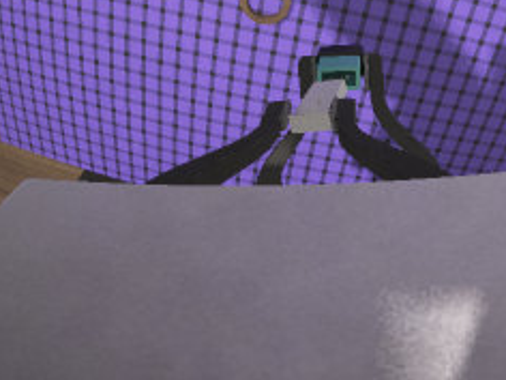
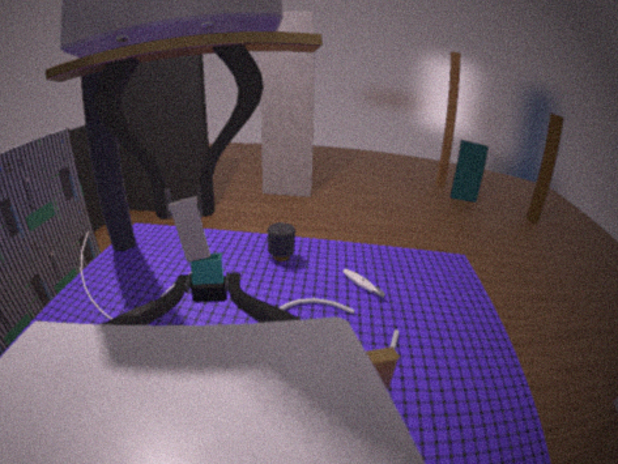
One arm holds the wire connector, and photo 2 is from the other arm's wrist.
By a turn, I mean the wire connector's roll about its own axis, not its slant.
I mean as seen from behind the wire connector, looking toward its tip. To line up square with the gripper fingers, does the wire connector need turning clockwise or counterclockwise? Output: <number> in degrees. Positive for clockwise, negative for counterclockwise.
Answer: 8
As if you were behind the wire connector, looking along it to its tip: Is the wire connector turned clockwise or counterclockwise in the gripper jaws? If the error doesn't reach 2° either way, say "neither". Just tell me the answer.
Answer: Counterclockwise
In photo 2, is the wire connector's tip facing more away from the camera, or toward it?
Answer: Away
